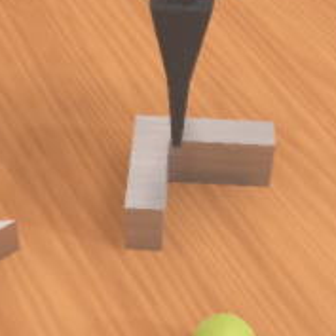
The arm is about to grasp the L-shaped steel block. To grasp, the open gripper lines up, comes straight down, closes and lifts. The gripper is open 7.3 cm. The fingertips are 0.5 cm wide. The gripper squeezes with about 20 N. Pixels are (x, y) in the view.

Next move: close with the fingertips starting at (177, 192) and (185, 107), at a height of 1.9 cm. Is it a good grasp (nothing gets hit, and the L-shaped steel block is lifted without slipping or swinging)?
Yes
